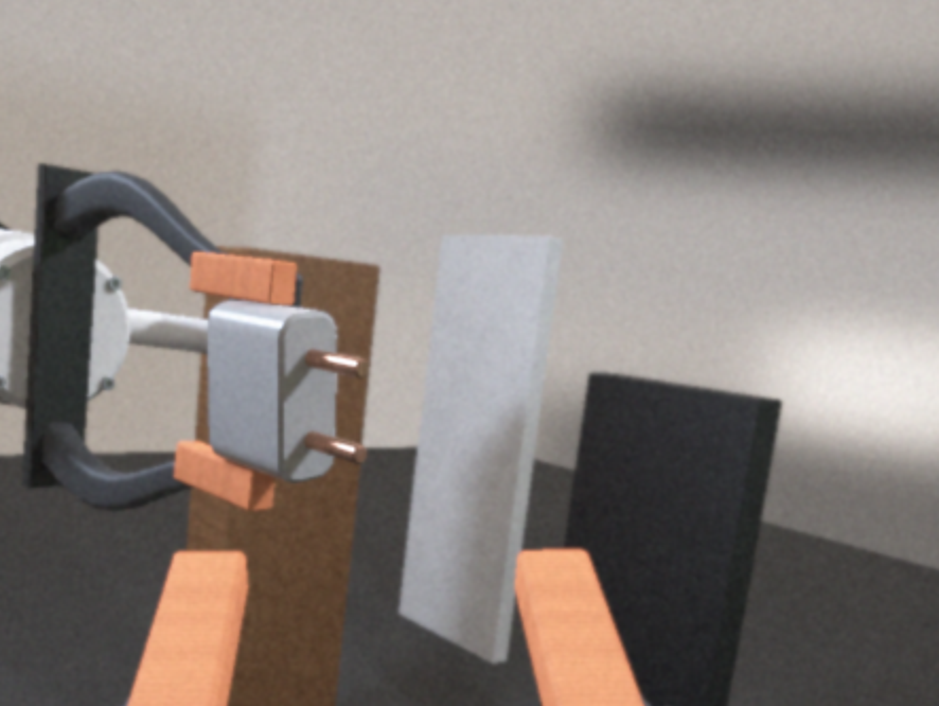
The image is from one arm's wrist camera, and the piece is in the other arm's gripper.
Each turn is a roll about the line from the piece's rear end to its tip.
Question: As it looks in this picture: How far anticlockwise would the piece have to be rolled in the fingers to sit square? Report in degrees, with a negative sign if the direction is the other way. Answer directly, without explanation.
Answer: -7

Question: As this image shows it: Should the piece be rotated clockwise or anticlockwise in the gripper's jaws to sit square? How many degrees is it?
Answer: 7° clockwise

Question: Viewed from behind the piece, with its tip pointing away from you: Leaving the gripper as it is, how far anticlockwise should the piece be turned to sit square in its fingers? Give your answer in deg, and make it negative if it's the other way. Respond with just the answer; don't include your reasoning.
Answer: 7

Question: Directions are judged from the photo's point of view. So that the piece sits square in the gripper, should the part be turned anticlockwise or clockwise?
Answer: Clockwise
